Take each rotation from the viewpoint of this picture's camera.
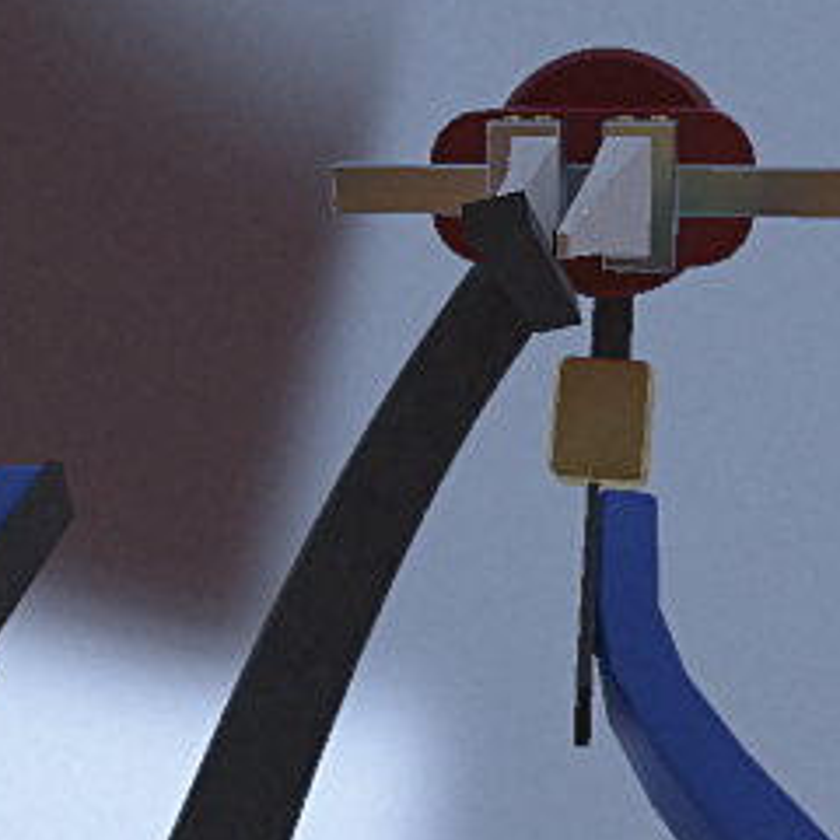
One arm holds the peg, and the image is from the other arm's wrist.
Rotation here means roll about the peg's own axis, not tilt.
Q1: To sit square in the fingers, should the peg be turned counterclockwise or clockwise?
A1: clockwise
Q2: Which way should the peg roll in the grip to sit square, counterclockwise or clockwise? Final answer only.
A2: clockwise
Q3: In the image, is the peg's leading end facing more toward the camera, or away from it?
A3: toward
